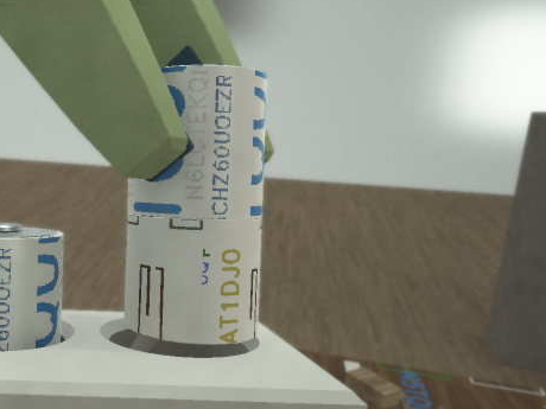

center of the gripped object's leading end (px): [189, 327]
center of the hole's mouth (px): [177, 334]
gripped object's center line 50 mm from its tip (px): [197, 76]
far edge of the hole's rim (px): [178, 318]
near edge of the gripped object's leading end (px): [189, 345]
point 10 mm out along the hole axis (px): [178, 285]
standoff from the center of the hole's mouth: 2 mm
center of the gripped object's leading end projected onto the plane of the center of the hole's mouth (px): [188, 336]
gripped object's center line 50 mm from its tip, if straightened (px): [197, 76]
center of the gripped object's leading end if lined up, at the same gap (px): [177, 324]

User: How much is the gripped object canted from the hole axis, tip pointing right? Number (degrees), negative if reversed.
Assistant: 0

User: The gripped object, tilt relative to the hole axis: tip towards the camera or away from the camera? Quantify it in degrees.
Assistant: 0°
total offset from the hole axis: 3 mm
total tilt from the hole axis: 0°
